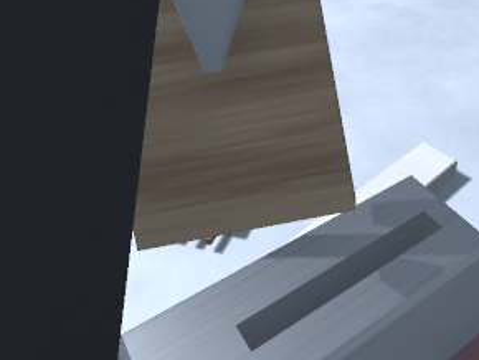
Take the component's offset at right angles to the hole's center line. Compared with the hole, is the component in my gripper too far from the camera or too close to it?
It's too far from the camera.
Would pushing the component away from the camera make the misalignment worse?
Yes
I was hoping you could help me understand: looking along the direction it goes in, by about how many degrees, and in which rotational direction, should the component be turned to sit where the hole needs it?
34° counterclockwise
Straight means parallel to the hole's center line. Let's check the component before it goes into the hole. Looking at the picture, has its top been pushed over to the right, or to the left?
Left
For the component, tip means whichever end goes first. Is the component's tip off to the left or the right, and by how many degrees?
The right, 8°
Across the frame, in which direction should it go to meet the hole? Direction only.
right
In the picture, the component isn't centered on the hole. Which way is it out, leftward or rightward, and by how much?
Leftward, 25.3 mm
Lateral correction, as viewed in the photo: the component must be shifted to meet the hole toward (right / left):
Right
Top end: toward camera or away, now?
away
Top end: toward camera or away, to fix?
toward
